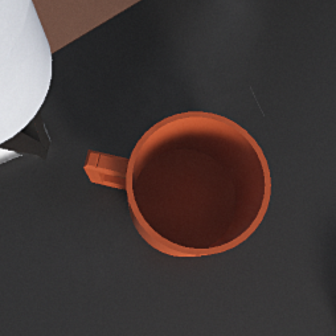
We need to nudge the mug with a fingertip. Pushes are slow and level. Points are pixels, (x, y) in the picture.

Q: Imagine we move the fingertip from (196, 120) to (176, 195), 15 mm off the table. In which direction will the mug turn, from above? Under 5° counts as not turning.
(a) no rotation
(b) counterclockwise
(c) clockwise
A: a
